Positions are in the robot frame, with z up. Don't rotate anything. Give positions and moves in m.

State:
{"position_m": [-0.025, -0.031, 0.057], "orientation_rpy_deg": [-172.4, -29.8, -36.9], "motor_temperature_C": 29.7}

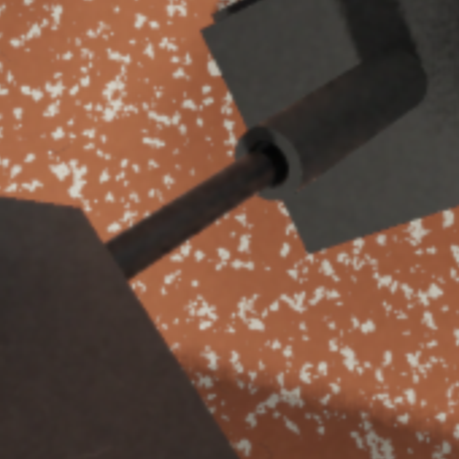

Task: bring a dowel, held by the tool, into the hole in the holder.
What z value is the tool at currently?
0.057 m
